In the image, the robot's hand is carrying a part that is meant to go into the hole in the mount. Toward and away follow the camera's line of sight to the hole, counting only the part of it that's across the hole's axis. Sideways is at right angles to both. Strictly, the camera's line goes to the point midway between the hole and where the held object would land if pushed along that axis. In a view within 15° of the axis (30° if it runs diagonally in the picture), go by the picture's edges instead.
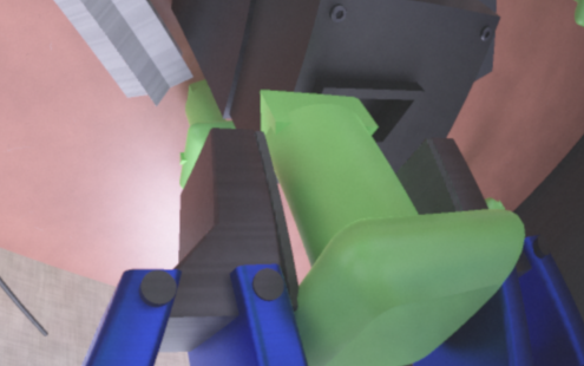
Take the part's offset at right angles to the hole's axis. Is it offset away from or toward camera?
Toward
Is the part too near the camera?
Yes
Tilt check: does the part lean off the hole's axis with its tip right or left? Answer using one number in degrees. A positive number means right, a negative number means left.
+1
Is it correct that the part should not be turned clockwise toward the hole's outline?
Yes
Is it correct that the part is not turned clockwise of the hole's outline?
No
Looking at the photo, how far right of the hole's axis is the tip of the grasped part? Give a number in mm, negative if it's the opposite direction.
-12
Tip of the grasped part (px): (302,113)
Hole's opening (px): (365,121)
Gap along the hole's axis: 7 mm
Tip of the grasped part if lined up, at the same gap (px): (377,138)
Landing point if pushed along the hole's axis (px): (291,96)
